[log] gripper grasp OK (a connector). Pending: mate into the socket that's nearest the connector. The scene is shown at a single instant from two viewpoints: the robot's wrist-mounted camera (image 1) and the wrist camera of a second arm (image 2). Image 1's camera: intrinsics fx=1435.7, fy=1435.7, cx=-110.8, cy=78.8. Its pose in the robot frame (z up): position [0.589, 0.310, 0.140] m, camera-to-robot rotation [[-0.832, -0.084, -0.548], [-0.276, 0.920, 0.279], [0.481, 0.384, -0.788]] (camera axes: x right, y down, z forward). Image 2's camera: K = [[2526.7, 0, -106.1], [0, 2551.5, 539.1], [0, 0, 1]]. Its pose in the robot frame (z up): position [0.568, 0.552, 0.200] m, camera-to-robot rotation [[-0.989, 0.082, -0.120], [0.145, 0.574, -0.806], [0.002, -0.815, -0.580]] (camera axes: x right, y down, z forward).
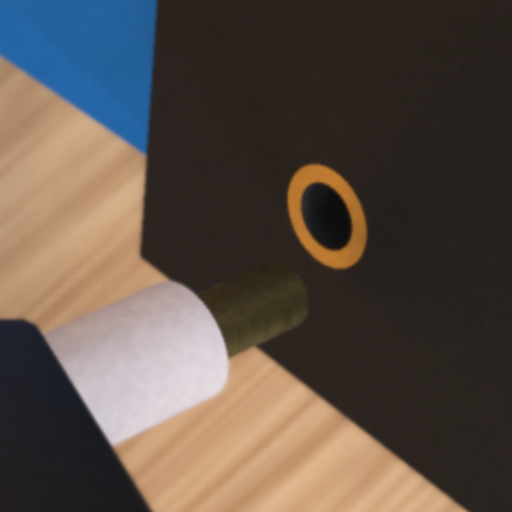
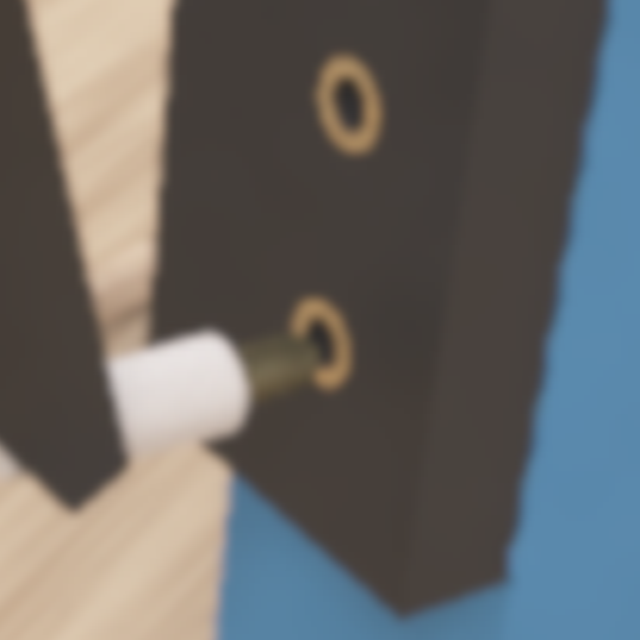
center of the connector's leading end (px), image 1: (290, 289)
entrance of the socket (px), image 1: (326, 216)
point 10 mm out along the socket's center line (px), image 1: (231, 250)
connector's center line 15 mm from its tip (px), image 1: (145, 357)
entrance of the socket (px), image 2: (321, 343)
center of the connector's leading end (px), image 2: (306, 358)
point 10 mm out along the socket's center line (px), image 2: (238, 367)
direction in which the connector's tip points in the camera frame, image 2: [0.86, -0.25, 0.43]
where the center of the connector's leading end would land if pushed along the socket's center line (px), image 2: (349, 345)
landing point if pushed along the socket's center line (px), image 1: (337, 271)
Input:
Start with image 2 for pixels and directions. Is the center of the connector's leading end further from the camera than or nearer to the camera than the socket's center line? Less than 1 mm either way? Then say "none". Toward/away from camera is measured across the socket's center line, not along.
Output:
nearer
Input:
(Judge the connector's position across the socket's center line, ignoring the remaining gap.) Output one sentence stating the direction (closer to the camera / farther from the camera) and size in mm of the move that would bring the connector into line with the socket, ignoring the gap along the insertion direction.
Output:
Move it 4.6 mm farther from the camera.
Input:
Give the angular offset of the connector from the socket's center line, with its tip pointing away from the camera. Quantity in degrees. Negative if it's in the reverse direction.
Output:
+3
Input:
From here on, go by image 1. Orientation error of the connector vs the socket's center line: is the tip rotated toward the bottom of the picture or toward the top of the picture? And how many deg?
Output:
3 degrees up
